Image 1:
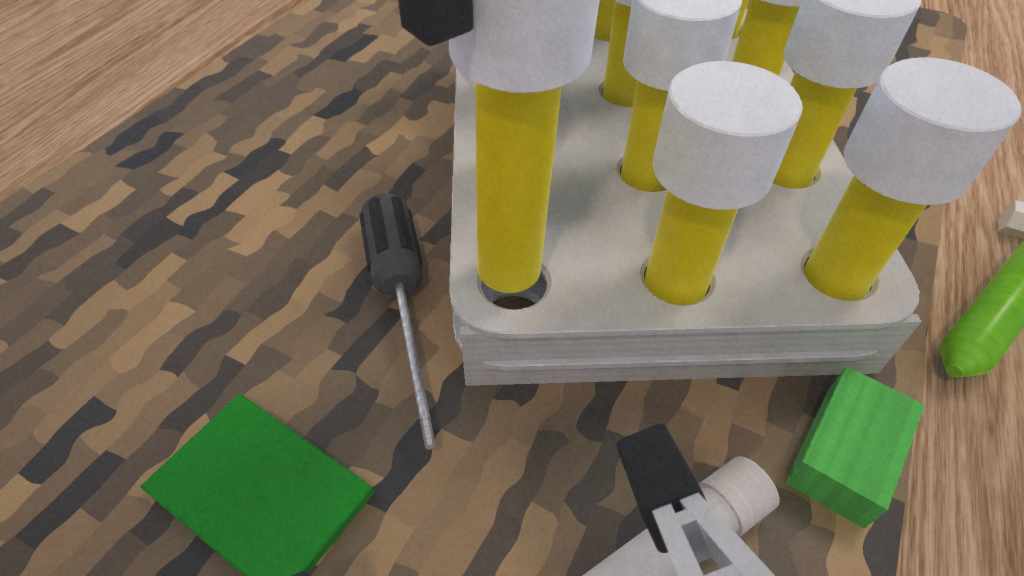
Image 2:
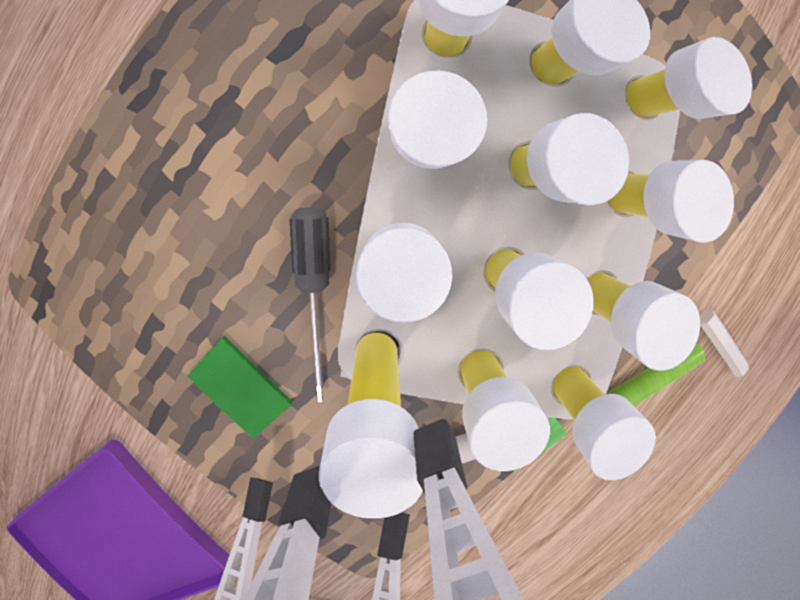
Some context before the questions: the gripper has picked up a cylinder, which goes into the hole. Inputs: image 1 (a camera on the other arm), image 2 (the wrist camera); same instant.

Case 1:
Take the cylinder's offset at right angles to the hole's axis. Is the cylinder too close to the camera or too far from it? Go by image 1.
Too far
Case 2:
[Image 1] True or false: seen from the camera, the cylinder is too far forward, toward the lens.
False
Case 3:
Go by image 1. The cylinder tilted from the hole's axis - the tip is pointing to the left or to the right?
left
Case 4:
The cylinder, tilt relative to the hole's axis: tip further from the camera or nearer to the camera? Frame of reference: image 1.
further
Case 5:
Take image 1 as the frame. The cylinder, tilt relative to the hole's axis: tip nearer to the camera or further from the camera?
further
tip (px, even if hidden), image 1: [508, 269]
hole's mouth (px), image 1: [514, 280]
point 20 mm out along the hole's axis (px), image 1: [514, 234]
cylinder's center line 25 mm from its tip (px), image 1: [511, 211]
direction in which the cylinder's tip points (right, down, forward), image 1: [-0.03, 0.61, 0.79]
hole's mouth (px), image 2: [379, 351]
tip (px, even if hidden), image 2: [376, 351]
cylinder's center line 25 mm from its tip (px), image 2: [375, 374]
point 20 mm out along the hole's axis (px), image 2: [378, 368]
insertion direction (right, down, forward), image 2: [-0.01, -0.25, 0.97]
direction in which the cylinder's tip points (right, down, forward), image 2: [-0.03, -0.29, 0.96]
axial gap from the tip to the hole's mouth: 3.7 mm
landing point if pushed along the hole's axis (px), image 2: [376, 348]
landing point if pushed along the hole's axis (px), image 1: [508, 277]
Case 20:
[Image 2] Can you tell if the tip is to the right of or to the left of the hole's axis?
left
